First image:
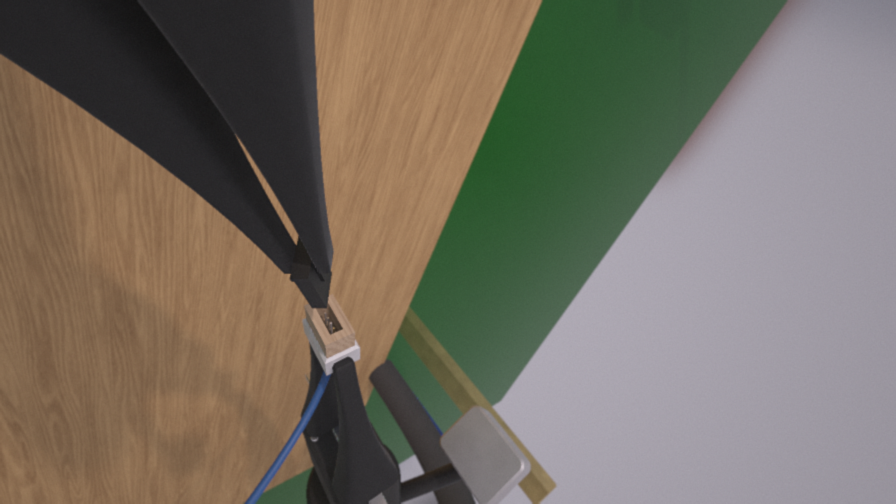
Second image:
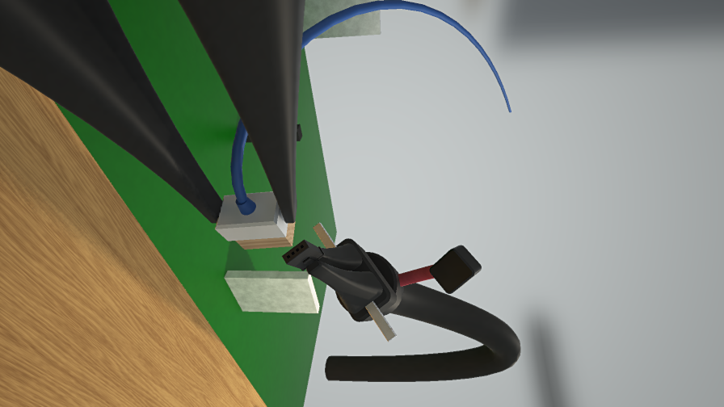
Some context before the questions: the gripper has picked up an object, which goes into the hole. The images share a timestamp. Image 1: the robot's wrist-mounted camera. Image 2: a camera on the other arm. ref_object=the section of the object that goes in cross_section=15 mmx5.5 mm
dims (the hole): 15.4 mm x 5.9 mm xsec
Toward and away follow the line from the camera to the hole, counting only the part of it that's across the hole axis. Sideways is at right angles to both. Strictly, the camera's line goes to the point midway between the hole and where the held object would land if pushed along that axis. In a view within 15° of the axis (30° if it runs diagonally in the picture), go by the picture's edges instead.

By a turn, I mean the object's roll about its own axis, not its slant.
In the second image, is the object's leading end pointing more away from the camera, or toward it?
toward
